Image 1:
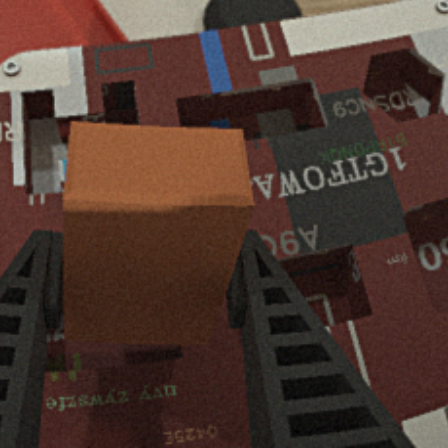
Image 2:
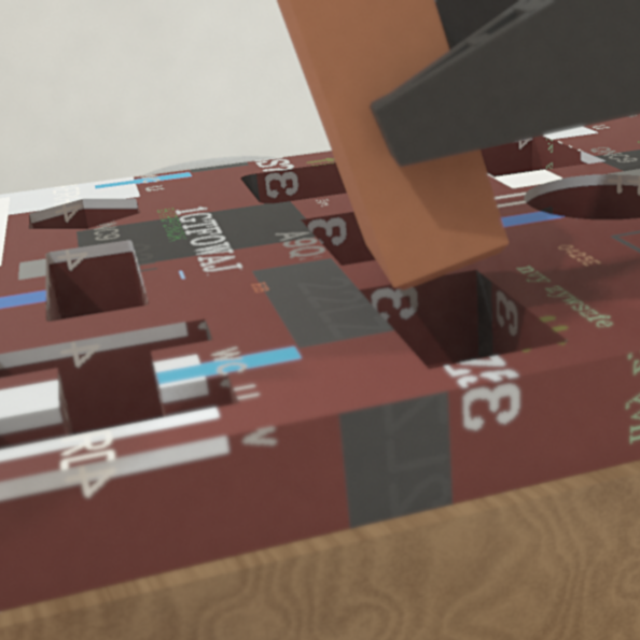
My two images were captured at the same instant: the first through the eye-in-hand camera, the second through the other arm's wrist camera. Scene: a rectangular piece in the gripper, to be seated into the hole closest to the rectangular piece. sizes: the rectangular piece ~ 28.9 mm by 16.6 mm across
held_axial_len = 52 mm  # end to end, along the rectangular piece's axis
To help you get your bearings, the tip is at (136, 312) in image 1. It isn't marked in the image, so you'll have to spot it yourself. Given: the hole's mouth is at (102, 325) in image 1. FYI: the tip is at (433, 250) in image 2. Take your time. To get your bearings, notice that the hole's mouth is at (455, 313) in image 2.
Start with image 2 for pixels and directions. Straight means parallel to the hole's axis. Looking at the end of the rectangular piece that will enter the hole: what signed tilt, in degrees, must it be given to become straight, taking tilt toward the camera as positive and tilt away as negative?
-2°
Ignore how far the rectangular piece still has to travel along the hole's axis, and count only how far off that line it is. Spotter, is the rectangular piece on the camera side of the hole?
No
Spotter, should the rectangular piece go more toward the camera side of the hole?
Yes
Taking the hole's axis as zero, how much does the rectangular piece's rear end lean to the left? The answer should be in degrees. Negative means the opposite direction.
16
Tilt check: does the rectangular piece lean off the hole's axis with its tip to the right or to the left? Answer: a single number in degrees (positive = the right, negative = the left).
16
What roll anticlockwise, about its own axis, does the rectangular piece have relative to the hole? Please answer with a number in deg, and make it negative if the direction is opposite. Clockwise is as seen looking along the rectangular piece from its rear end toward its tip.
-8
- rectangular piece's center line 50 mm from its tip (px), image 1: (158, 165)
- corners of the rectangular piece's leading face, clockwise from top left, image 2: (376, 249), (458, 217), (500, 252), (403, 290)
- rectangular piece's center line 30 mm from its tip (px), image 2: (364, 50)
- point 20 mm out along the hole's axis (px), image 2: (450, 177)
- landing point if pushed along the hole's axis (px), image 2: (435, 297)
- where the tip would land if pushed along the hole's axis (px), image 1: (137, 320)
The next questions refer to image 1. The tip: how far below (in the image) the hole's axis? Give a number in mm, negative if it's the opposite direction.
-1.3
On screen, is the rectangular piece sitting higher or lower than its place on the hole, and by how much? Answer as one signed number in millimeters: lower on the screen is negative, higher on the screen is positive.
+1.3 mm
